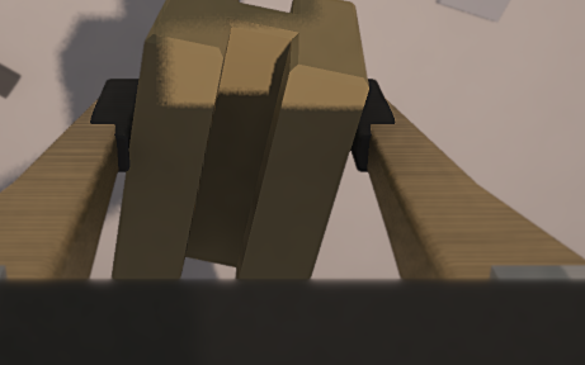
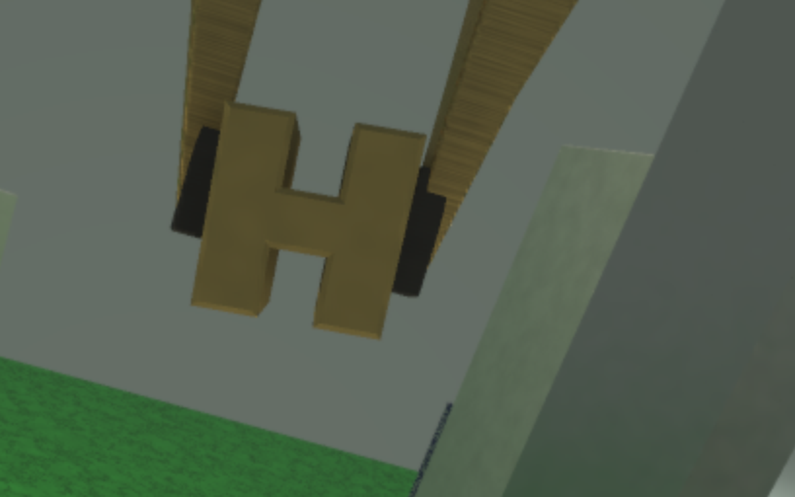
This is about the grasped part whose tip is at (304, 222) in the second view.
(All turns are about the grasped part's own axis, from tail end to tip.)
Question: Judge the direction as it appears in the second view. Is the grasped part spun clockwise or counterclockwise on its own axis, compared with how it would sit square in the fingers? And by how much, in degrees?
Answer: Counterclockwise, 6°
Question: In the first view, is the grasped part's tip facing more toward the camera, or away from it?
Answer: Away
